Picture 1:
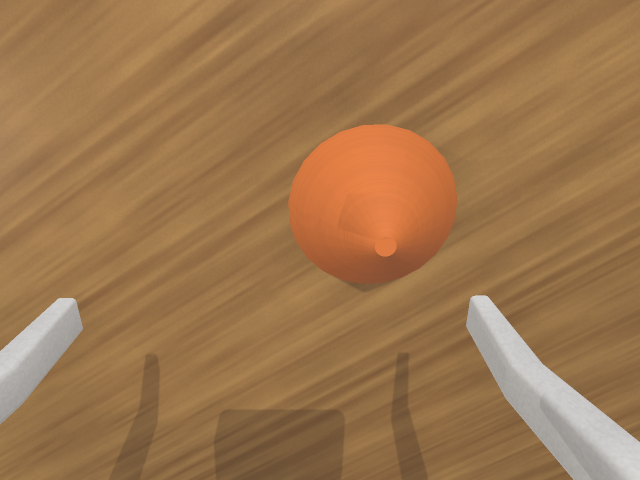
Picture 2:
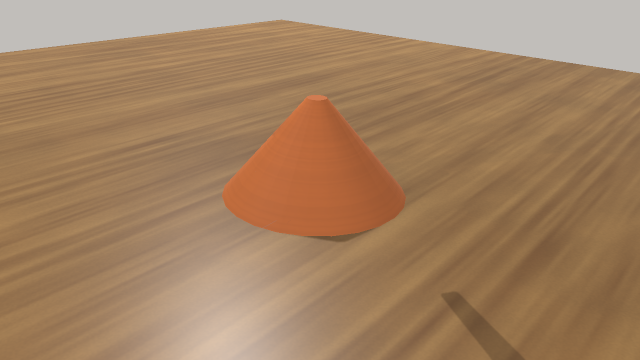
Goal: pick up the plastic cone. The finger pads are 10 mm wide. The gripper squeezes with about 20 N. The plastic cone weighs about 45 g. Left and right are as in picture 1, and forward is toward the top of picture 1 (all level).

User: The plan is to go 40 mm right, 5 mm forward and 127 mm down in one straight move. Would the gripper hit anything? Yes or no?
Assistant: Yes
